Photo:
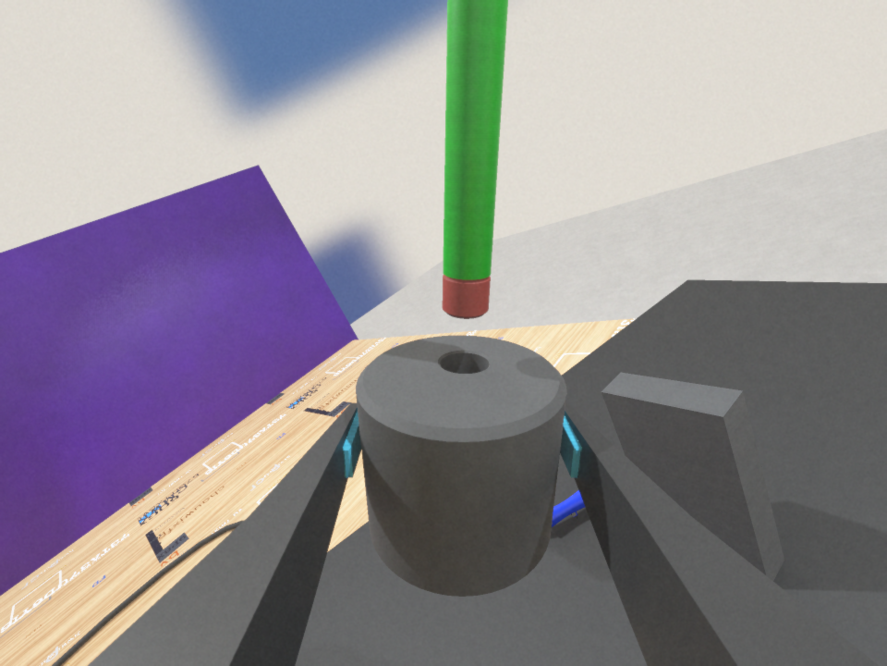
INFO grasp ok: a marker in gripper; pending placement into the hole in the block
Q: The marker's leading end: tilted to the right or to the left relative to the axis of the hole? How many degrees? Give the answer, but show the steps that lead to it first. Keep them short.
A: Leading end at [465, 311]
50 mm back along its center line: [474, 91]
If it were straight, that would be at [467, 92]
The difference has a component of 6.6 px to the right
At about 4.69 px/mm, that's 6.6 / 4.69 = 1.4 mm
Its tail end leans asin(1.4 / 50) = 2° that way, so its leading end points to the left
Final answer: left, 2°
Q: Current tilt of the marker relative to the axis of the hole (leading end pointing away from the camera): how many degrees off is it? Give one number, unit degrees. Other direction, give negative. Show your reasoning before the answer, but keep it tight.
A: Leading end at [465, 311]
50 mm back along its center line: [474, 91]
If it were straight, that would be at [467, 92]
The difference has a component of 1.0 px nearer to the camera
At about 0.65 px/mm, that's 1.0 / 0.65 = 1.5 mm
Its tail end leans asin(1.5 / 50) = 2° that way, so its leading end points further from the camera
Final answer: 2
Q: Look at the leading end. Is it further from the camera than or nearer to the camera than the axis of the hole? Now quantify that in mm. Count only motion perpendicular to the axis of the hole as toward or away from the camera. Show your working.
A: Leading end at [465, 311], hole at [464, 361]
Gap along the axis ≈ 13.1 mm
Pushed straight in, it lands at [464, 357]
Its miss has a component of 3.9 px further from the camera
Scale that way ≈ 1.63 px/mm
Offset = 3.9 / 1.63 = 2.4 mm
Final answer: further, 2.4 mm
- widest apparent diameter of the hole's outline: 49 px
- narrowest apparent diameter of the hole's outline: 22 px
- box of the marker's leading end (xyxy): [446, 305, 484, 318]
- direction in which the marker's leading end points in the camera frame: [-0.02, 0.91, 0.41]
